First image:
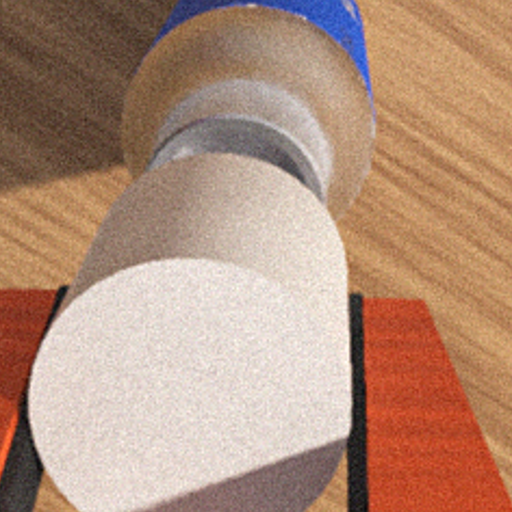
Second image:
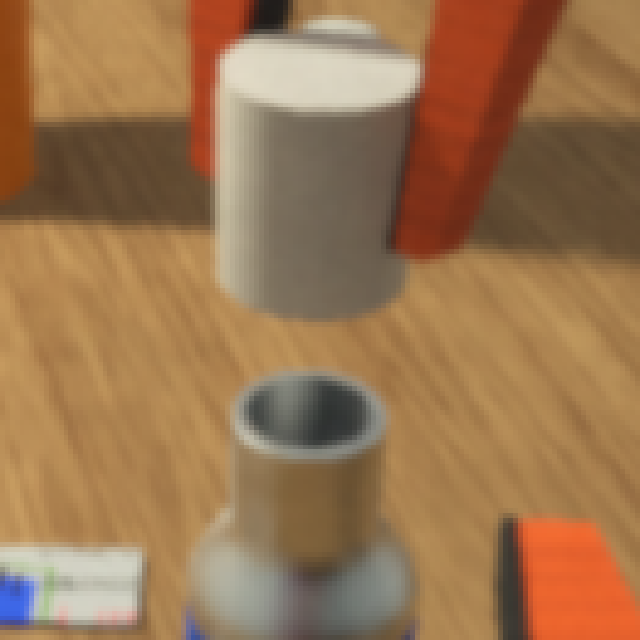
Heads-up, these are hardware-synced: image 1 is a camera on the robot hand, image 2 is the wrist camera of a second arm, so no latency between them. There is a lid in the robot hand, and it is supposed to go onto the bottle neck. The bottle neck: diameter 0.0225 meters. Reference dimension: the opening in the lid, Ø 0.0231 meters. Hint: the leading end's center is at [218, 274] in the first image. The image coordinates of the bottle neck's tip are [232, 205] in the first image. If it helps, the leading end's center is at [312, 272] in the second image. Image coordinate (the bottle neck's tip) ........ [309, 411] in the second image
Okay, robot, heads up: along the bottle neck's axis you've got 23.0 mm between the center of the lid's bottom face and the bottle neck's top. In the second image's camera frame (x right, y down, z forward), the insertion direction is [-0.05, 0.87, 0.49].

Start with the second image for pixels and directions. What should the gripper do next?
It's lined up and straight, so push it straight on.
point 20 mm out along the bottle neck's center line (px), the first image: [219, 265]
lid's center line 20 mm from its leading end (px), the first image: [201, 356]
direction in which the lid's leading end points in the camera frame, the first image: [0.01, -0.23, 0.97]
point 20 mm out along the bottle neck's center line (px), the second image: [313, 291]
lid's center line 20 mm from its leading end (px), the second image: [318, 140]
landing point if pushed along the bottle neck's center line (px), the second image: [307, 411]
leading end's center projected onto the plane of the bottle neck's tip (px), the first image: [233, 204]
